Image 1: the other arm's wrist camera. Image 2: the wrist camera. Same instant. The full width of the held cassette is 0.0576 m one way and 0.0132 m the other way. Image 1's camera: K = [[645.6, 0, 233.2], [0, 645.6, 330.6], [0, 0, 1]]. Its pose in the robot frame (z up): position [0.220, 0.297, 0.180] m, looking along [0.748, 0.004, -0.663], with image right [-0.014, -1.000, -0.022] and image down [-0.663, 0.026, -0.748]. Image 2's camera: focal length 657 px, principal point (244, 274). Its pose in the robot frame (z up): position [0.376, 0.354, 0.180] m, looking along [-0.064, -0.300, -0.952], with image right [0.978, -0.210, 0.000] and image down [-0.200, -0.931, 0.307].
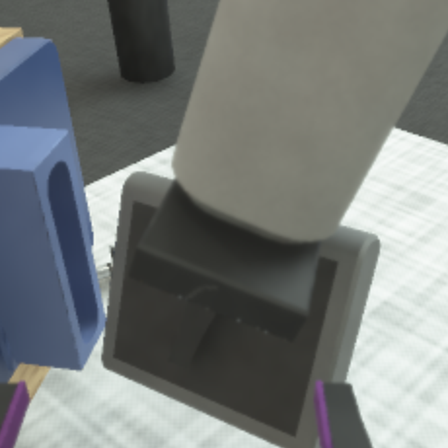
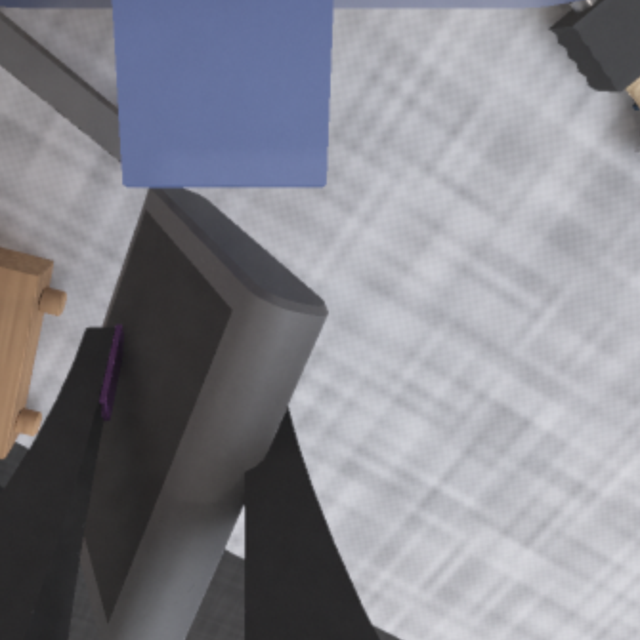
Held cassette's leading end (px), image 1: (124, 273)
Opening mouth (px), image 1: (76, 259)
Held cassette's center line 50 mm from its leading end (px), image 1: (280, 330)
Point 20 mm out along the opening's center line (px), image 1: (143, 266)
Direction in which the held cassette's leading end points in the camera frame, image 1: [-0.85, -0.32, 0.43]
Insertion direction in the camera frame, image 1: [-0.98, -0.11, 0.16]
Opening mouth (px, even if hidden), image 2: (230, 150)
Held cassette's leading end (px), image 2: (226, 232)
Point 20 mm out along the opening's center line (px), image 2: (231, 269)
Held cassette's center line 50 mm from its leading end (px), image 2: (134, 473)
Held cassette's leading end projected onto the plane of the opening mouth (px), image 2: (225, 148)
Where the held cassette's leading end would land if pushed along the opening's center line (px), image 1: (76, 268)

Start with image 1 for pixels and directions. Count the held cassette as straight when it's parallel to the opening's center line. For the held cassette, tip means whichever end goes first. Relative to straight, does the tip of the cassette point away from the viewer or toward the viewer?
away

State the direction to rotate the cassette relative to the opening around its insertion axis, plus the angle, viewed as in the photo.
counterclockwise, 25°

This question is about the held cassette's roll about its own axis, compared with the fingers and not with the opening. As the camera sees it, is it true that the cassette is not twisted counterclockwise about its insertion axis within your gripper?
Yes

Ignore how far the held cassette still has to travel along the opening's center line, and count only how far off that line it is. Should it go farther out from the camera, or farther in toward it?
Farther in toward the camera, 1 mm.

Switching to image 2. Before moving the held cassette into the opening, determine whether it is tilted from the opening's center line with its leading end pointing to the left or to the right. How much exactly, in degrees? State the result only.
Right, 21 degrees

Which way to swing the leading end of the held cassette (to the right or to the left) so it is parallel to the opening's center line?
Left
